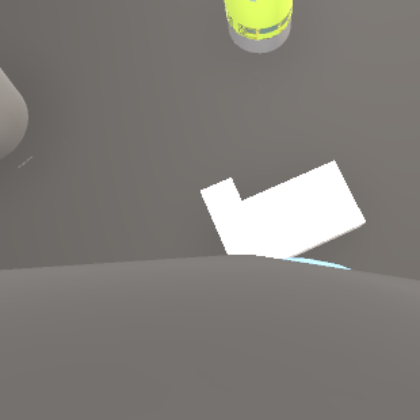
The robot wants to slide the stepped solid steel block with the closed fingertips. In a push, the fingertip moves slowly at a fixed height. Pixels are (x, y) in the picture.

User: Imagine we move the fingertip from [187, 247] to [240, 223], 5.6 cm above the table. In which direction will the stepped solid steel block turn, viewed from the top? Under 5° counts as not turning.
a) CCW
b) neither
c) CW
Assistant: b
